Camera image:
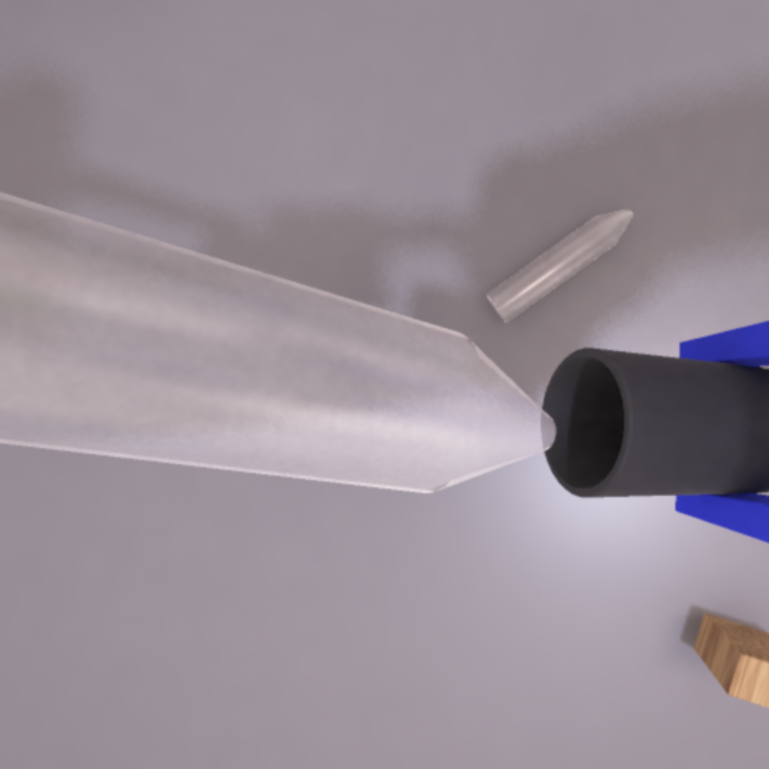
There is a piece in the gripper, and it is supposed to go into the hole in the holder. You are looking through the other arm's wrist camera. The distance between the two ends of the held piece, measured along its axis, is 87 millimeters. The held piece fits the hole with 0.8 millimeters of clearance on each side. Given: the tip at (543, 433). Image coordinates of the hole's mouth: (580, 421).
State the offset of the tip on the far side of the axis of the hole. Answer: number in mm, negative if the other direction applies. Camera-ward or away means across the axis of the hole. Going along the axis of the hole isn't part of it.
-9
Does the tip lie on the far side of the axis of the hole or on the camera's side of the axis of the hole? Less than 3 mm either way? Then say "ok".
Camera's side
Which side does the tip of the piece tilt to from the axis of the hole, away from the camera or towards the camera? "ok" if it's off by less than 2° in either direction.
Away
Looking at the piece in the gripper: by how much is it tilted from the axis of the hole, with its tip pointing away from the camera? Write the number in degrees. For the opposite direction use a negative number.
8
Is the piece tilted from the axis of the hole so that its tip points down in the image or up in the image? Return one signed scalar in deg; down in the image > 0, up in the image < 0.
8
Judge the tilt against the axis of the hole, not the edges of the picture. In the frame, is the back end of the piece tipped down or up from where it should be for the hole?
up
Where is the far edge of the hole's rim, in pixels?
(543, 421)
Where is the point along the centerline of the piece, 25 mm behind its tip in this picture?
(366, 396)
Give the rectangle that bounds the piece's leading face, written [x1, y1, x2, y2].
[531, 415, 555, 451]
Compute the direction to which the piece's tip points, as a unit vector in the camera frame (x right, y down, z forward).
[0.79, 0.21, 0.58]
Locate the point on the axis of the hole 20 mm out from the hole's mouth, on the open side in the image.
(461, 416)
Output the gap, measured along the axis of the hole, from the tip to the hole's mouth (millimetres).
13
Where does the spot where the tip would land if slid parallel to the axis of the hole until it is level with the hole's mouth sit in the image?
(621, 435)
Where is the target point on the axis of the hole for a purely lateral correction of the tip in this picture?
(507, 418)
